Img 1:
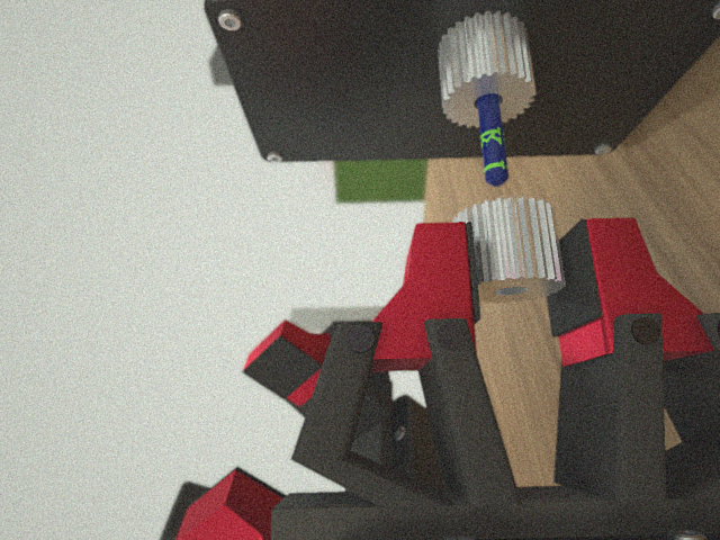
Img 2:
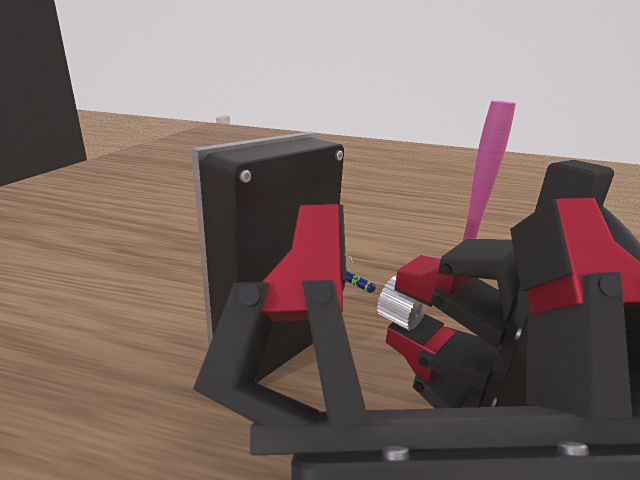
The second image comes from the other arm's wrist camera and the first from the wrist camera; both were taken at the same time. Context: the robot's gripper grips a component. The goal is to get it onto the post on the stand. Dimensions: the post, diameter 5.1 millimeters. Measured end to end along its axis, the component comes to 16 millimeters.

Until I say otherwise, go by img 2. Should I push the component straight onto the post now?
Yes. It's lined up and straight, so push it straight on.
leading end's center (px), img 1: [502, 218]
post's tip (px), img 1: [497, 183]
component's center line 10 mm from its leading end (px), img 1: [507, 262]
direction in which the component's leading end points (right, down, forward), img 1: [-0.02, -0.95, 0.30]
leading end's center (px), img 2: [389, 295]
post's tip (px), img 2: [374, 289]
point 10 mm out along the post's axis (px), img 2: [391, 297]
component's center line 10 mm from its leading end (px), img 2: [407, 304]
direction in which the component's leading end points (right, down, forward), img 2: [-0.74, -0.33, 0.58]
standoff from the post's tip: 8.4 mm
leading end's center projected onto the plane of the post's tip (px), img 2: [374, 288]
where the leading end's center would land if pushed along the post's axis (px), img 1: [498, 182]
